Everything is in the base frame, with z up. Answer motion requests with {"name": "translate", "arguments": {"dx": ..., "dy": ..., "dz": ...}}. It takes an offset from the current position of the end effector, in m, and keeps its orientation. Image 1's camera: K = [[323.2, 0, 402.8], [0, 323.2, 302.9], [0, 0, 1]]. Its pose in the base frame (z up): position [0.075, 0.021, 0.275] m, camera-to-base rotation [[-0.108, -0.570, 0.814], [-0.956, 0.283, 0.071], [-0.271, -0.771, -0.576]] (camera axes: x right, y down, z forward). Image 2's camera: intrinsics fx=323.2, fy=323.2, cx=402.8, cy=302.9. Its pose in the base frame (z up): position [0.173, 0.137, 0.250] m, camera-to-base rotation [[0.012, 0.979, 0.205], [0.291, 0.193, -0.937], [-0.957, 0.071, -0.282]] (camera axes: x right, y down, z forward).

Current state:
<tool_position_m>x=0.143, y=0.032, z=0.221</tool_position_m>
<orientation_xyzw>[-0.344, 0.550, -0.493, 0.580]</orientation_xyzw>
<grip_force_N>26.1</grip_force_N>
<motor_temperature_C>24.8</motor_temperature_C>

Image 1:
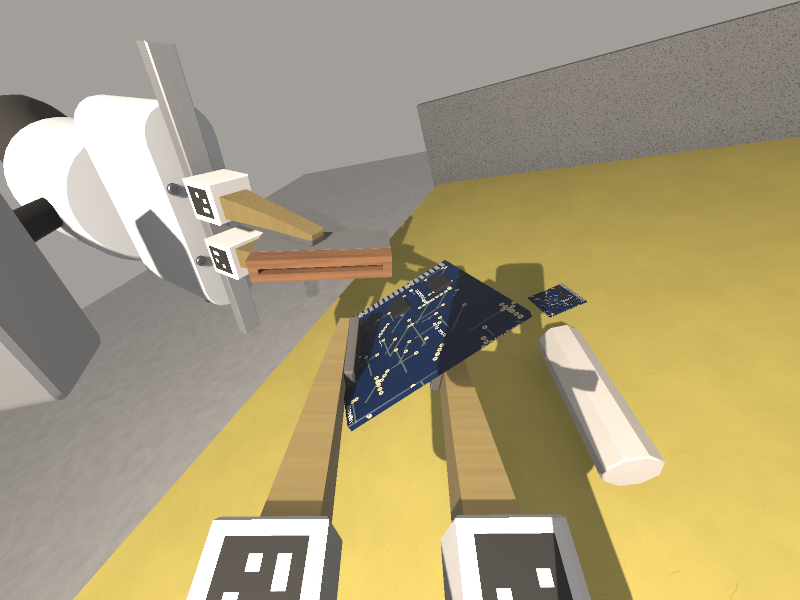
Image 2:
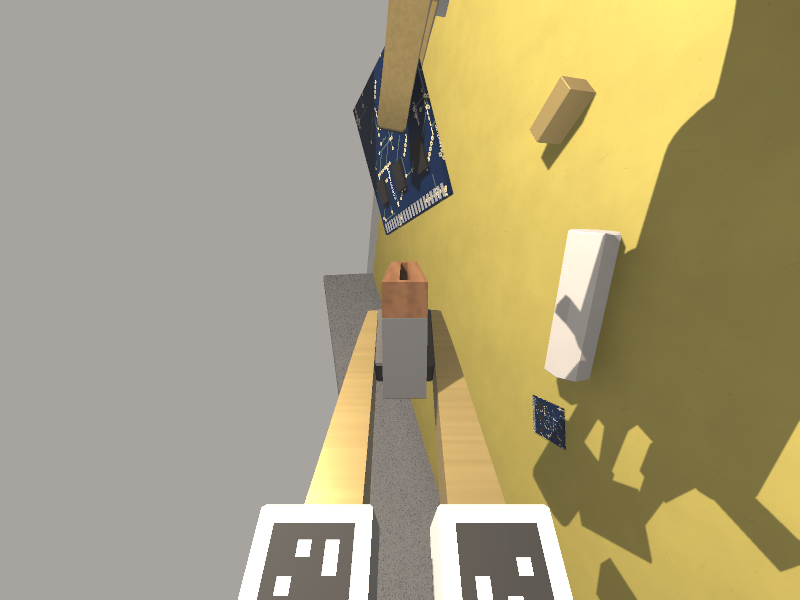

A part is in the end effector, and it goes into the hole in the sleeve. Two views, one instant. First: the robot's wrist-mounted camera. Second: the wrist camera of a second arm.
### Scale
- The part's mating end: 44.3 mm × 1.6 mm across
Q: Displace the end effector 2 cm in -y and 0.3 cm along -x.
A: {"name": "translate", "arguments": {"dx": -0.003, "dy": -0.020, "dz": 0.000}}
